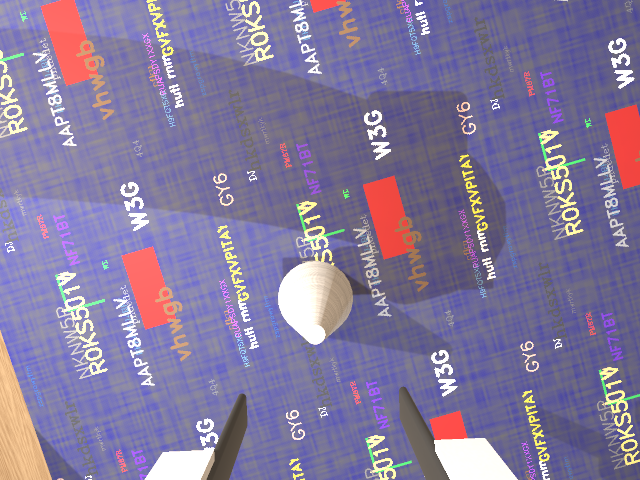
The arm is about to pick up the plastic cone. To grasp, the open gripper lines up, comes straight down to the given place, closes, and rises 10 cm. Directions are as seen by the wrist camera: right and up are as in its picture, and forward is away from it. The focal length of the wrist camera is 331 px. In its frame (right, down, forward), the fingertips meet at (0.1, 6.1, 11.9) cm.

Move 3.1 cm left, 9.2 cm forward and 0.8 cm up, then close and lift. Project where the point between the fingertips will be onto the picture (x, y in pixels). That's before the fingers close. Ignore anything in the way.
(272, 322)

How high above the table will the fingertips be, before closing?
6.2 cm

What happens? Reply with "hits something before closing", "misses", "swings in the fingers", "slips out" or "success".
hits something before closing

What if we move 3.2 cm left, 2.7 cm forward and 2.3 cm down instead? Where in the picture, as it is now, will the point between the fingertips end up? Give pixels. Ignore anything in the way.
(250, 428)

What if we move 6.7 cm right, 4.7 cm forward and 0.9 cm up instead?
(454, 342)
